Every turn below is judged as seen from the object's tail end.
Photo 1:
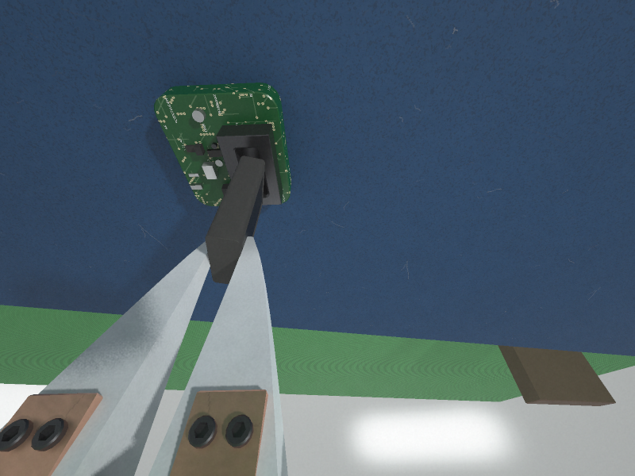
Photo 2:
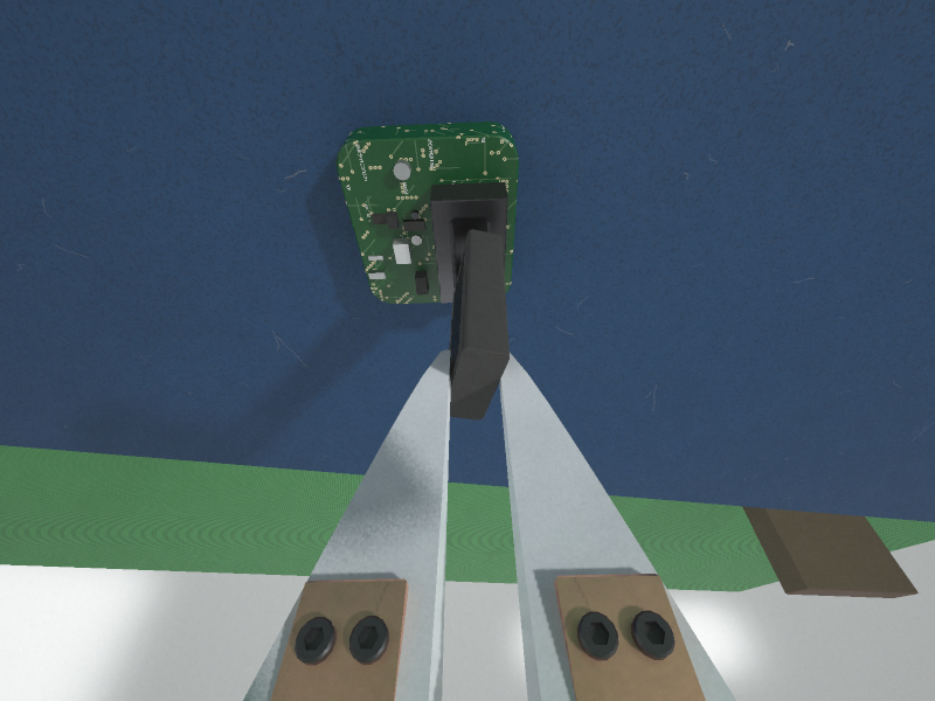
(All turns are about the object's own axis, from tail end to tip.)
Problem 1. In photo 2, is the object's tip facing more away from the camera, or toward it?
away

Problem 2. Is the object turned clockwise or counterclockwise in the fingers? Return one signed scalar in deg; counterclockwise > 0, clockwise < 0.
-14

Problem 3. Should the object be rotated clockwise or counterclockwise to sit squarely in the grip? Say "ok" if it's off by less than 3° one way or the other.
counterclockwise
